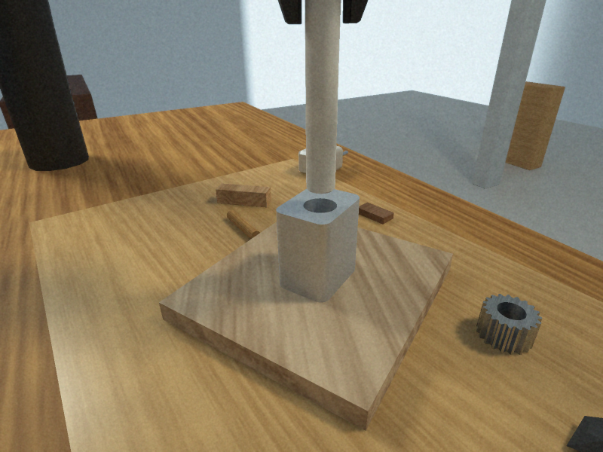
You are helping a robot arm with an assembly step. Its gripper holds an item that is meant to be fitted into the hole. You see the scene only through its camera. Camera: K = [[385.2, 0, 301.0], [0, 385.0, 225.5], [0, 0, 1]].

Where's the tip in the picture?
[320, 188]

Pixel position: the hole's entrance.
[320, 205]

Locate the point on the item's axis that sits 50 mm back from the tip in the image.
[321, 91]

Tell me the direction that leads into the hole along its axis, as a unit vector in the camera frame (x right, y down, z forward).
[0.01, 0.88, 0.48]

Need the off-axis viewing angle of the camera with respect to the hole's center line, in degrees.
64°

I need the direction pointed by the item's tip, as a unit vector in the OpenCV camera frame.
[0.01, 0.88, 0.48]

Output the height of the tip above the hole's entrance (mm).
10.6 mm

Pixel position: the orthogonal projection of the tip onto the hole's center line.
[320, 187]

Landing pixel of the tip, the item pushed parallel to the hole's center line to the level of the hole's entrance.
[320, 206]
